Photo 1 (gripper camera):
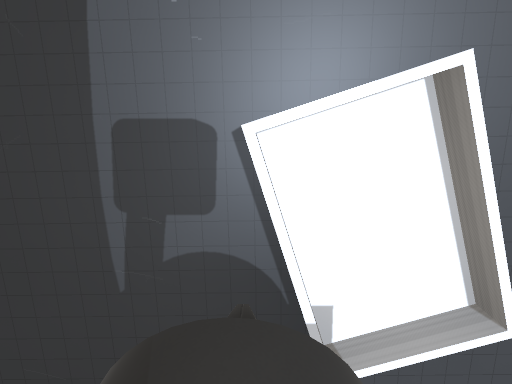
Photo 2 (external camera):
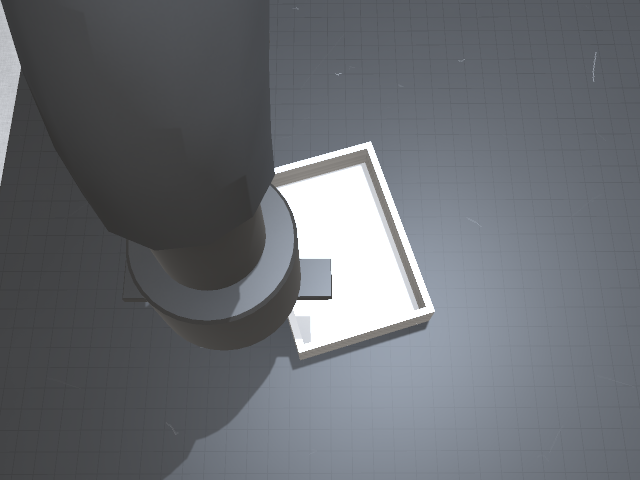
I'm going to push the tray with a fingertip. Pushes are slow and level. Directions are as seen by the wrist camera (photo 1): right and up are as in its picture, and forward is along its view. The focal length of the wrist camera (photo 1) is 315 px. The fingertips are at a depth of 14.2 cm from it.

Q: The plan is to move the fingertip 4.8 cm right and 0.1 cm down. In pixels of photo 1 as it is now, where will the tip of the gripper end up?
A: (349, 310)

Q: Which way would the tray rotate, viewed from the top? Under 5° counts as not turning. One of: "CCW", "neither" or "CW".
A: CCW
